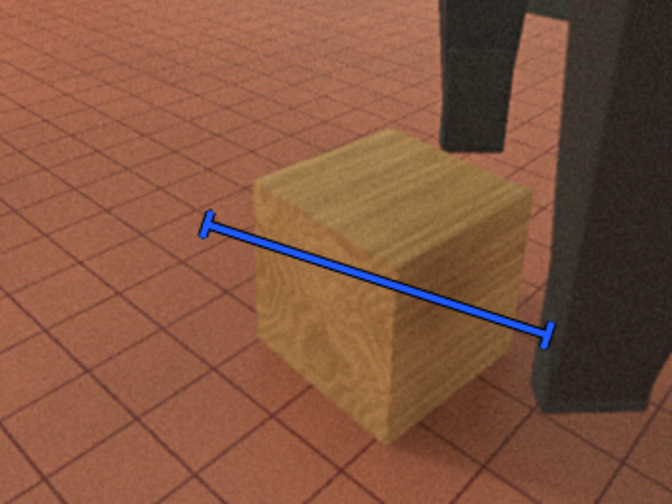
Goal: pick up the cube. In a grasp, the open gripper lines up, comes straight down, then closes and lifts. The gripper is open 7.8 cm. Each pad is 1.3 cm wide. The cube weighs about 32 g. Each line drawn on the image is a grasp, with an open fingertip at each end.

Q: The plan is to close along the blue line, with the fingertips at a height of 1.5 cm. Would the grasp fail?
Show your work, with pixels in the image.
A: Open fingertips: (206, 224) and (547, 335)
Way in: clear.
The fingers overlap it by 2.3 cm from their tips.
Width at the pads: 4.2 cm
Once gripped, the pads press on it about 10° from head-on.
Weight: about 32 g
Center of mass: (388, 268), 0.1 cm horizontally from the middle of where it's gripped
The pads can hold that.
Answer: No
